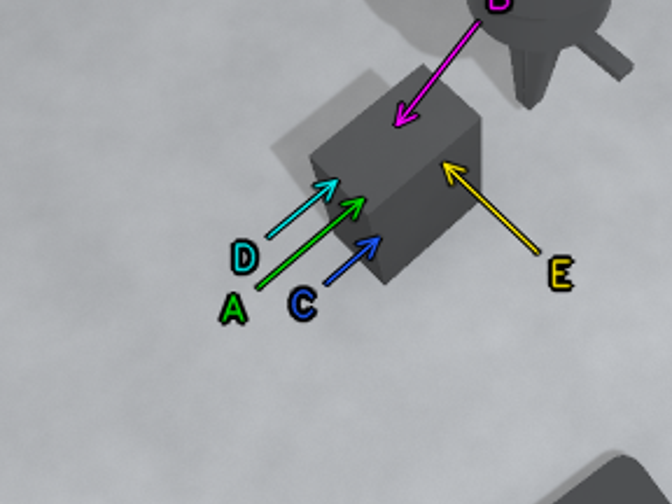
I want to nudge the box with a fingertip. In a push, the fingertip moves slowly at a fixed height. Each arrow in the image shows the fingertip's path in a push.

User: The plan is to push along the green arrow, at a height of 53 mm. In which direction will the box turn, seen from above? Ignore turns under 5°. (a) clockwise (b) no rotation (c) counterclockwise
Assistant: b
